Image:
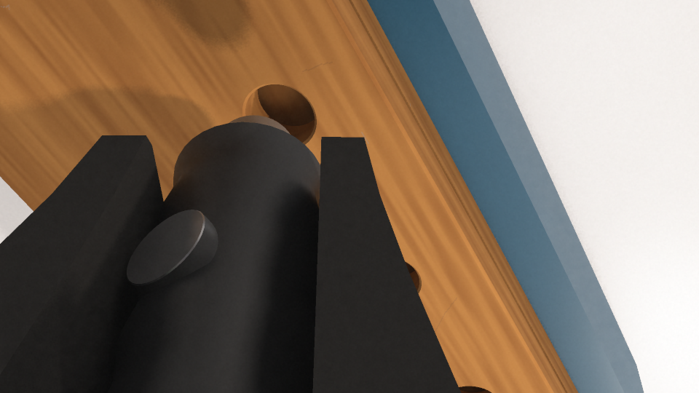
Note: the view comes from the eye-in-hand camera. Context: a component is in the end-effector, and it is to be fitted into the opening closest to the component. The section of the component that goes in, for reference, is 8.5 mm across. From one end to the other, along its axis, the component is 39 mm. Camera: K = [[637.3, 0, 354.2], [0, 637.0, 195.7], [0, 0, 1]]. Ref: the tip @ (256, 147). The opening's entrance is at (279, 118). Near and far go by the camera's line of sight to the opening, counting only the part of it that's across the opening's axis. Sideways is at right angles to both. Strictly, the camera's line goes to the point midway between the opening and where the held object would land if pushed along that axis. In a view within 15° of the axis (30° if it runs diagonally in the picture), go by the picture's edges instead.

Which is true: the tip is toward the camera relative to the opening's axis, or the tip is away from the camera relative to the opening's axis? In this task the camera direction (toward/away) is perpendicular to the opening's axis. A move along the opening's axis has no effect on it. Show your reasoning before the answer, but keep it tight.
Tip at (256, 147), opening at (279, 118)
Gap along the axis ≈ 9.8 mm
Pushed straight in, it lands at (278, 106)
Its miss has a component of 10.0 px toward the camera
Scale that way ≈ 6.95 px/mm
Offset = 10.0 / 6.95 = 1.4 mm
Final answer: toward
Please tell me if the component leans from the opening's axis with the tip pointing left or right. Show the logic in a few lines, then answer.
Tip at (256, 147)
30 mm back along its center line: (218, 379)
If it were straight, that would be at (142, 360)
The difference has a component of 76.1 px right
At about 13.96 px/mm, that's 76.1 / 13.96 = 5.5 mm
Its back end leans asin(5.5 / 30) = 11° that way, so its tip points left
Final answer: left
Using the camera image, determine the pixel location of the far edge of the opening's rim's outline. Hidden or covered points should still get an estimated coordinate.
(265, 143)
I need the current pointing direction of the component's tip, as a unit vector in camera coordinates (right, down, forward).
[-0.03, -0.62, 0.78]
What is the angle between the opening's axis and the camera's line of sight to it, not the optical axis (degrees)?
32 deg
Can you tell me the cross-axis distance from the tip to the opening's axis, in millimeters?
1.6 mm
